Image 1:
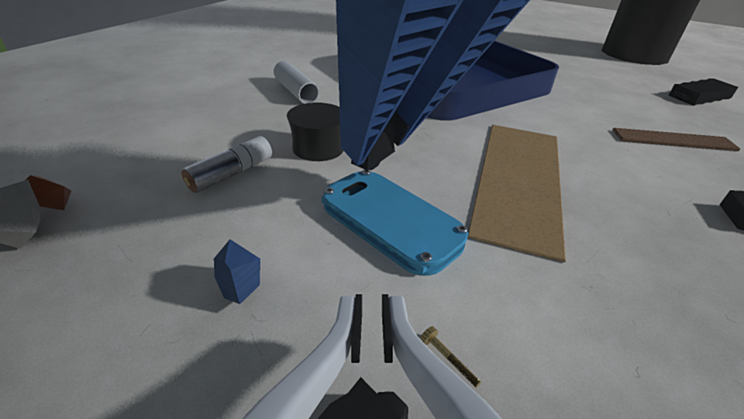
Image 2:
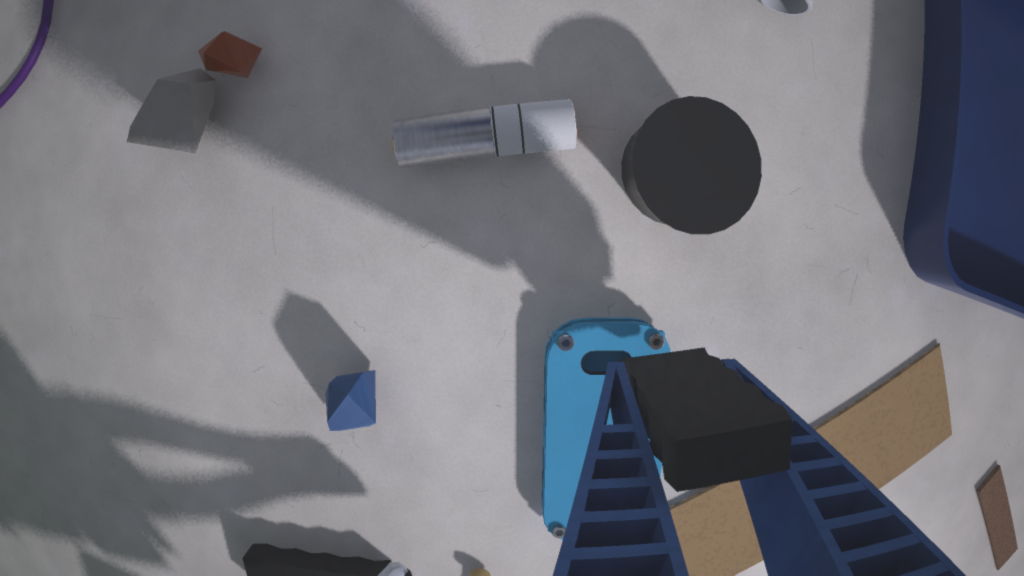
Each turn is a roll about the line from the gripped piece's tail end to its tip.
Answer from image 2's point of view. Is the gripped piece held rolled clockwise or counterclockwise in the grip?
Counterclockwise
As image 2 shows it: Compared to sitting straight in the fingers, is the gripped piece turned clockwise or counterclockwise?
Counterclockwise
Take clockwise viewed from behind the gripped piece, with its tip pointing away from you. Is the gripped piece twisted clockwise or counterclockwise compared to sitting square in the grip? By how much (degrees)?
7° counterclockwise
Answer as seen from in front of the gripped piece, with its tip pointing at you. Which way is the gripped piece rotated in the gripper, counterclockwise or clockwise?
Clockwise
